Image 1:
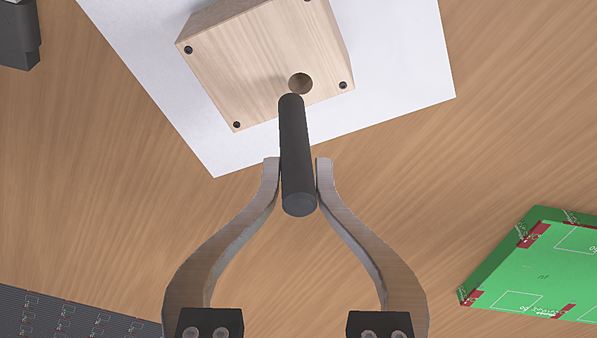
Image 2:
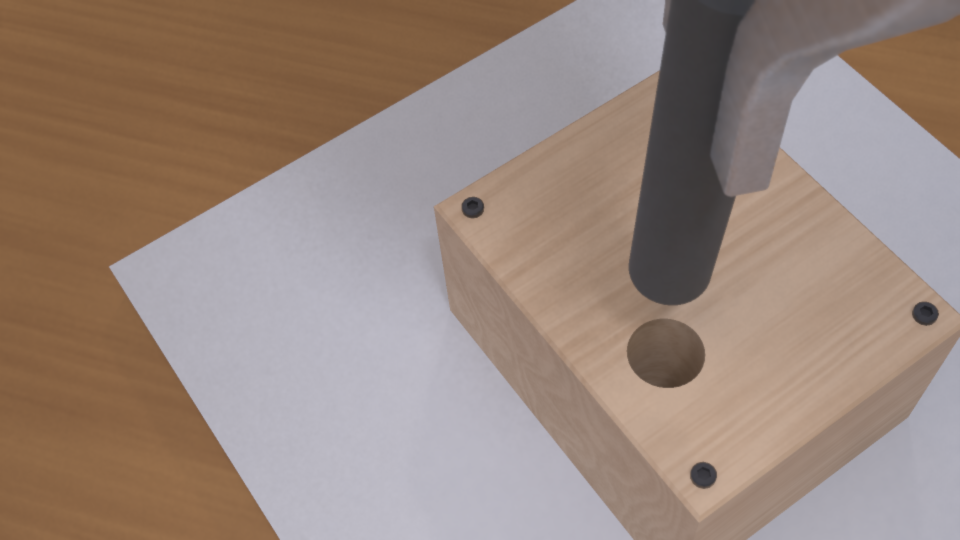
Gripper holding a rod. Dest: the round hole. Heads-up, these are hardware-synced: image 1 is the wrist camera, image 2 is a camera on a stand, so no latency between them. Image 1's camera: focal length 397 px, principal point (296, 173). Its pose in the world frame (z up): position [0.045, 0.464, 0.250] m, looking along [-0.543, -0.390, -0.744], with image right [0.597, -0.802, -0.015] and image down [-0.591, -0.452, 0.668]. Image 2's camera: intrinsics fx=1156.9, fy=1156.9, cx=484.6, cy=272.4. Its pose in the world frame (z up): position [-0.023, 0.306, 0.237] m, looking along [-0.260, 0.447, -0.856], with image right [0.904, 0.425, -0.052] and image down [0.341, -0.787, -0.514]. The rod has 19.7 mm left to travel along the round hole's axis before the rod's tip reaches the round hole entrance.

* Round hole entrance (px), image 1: (300, 83)
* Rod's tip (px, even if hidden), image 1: (290, 102)
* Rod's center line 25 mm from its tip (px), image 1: (293, 131)
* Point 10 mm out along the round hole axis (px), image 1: (300, 93)
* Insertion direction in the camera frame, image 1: [0.01, -0.67, 0.74]
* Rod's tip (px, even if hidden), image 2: (669, 272)
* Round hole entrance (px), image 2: (665, 352)
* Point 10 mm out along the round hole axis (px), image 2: (670, 325)
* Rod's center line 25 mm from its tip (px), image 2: (687, 193)
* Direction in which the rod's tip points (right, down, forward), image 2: [0.04, 0.45, 0.89]
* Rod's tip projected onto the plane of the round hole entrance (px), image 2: (659, 329)
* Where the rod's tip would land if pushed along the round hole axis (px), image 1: (291, 83)

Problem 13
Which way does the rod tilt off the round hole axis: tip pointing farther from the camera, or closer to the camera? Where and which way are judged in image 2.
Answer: Farther

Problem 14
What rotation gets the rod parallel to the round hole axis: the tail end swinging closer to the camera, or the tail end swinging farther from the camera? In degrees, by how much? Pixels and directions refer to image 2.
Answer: 3.7° farther

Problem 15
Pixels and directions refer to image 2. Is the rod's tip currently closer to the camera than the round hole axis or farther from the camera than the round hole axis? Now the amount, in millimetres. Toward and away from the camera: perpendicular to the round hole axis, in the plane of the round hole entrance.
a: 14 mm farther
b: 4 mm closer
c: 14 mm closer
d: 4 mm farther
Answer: d

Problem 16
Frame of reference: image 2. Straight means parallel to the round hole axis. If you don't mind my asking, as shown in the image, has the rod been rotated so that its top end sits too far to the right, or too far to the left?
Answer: Its top end sits 1.8° too far to the right.

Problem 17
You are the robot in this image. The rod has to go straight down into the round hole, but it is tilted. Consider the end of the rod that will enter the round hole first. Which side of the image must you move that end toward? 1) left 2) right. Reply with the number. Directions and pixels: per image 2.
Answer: 2

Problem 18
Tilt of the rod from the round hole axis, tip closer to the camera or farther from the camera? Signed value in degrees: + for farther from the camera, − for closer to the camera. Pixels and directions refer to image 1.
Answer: 0.2

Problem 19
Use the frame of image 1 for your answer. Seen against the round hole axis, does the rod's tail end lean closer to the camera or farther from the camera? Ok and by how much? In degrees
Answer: 0.2° closer

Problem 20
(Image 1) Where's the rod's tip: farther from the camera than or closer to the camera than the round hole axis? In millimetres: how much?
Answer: 0 mm
